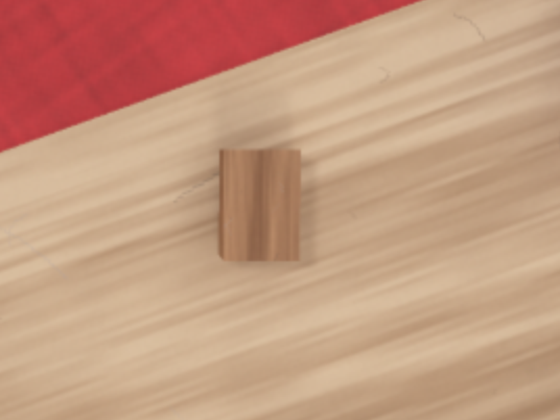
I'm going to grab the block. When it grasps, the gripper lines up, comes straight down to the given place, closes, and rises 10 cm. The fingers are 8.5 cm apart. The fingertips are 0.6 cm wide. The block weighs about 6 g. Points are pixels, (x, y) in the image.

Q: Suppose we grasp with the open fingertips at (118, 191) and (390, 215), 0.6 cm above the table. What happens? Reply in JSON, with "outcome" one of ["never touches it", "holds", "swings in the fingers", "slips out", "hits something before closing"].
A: {"outcome": "holds"}
